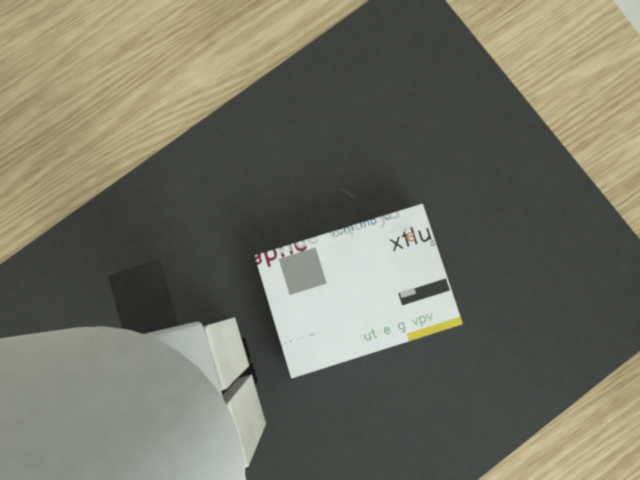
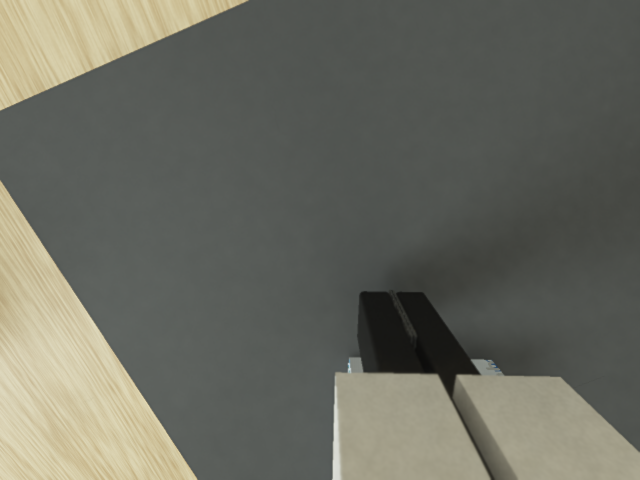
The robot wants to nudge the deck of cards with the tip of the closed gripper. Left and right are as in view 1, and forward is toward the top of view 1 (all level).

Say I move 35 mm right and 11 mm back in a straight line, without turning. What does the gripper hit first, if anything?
The deck of cards
